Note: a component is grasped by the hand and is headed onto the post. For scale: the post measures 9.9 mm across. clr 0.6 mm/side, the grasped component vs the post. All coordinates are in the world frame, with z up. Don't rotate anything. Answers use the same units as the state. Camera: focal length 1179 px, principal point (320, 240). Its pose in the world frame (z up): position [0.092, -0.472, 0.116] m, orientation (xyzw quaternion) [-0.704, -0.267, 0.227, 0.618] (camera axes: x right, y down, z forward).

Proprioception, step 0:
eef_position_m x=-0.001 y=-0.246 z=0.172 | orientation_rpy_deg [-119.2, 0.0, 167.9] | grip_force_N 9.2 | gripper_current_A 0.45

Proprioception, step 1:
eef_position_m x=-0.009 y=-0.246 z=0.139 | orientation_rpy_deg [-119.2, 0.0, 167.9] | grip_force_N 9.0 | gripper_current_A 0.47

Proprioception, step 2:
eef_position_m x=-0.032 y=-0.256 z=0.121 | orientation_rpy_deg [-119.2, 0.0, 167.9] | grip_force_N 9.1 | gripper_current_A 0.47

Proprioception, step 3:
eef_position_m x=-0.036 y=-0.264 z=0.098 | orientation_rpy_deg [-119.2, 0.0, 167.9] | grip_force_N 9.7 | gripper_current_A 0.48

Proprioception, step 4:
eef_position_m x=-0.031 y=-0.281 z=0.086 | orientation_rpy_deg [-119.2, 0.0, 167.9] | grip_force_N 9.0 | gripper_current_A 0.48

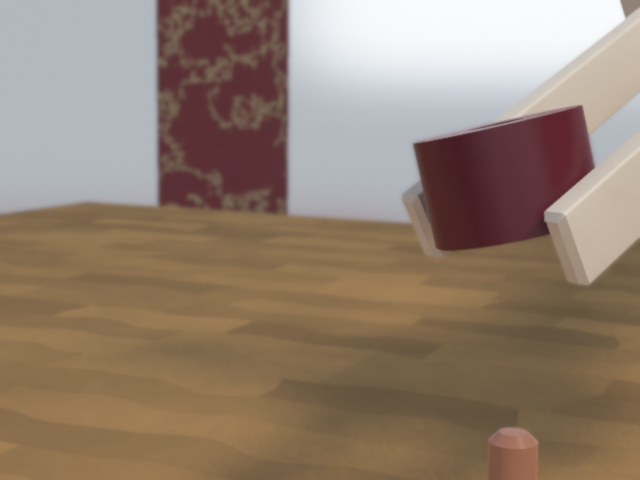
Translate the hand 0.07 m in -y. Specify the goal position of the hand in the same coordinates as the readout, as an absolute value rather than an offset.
x=-0.031 y=-0.351 z=0.086

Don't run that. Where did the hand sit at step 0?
x=-0.001 y=-0.246 z=0.172

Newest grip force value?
9.0 N

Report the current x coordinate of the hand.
-0.031
